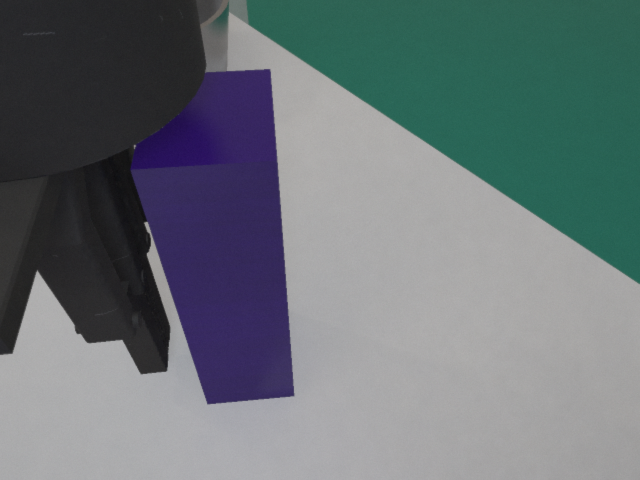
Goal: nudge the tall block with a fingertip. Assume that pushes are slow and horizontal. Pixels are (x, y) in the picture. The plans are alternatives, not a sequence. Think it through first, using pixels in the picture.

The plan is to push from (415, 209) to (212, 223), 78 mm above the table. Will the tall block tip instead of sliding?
Center of mass: (234, 262)
The push is 78 mm up, and the edge of the base is 16 mm past the center of mass.
Tipping takes table friction over about 0.2, and most tables have more.
Answer: Yes.

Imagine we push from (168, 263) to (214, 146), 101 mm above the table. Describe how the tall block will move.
Center of mass: (234, 262)
The push is 101 mm up, and the edge of the base is 21 mm past the center of mass.
Tipping takes table friction over about 0.2, and most tables have more.
Answer: It starts to tip over.
